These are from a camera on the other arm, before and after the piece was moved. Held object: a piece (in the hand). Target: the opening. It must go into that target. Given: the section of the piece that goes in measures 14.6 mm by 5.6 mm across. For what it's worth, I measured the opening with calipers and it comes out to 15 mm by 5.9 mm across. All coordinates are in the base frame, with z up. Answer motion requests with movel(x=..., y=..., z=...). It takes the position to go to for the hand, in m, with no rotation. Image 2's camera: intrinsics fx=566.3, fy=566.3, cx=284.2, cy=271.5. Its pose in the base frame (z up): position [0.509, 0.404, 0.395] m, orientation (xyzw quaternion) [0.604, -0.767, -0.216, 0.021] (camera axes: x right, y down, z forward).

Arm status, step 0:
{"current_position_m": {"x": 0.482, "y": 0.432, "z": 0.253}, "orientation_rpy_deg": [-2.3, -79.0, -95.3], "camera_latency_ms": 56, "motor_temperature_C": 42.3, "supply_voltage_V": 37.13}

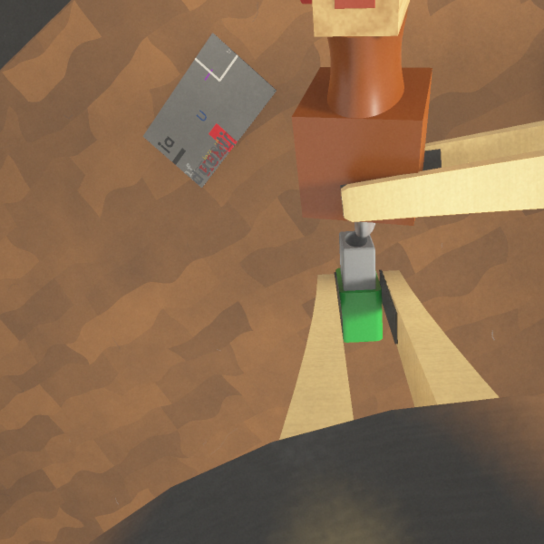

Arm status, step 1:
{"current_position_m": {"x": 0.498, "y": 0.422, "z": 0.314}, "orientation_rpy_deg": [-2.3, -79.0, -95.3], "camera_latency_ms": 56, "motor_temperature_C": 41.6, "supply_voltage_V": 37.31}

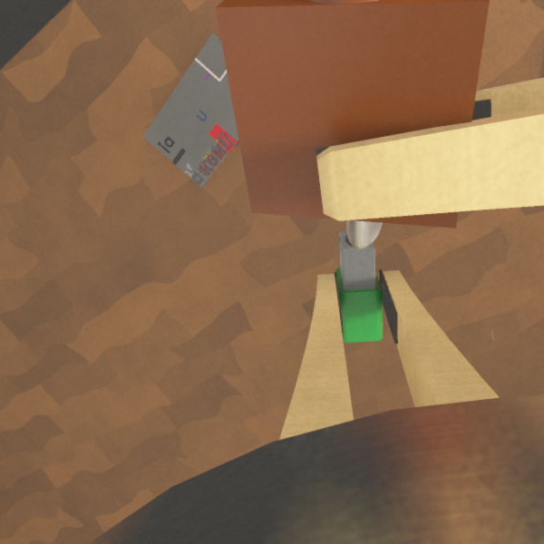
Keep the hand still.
movel(x=0.498, y=0.422, z=0.314)

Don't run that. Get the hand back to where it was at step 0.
movel(x=0.482, y=0.432, z=0.253)
